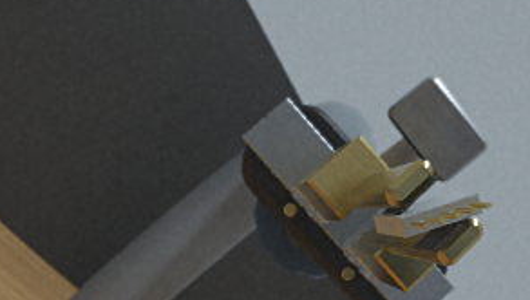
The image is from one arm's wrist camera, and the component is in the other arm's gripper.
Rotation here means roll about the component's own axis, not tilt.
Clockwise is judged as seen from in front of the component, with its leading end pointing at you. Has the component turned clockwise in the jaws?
Yes

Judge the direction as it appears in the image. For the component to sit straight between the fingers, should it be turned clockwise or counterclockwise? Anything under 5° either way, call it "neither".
Counterclockwise

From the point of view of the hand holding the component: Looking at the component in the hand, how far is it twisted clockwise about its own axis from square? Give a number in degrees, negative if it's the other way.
-26

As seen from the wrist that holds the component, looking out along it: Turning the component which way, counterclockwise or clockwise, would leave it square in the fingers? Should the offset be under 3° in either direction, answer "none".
Clockwise
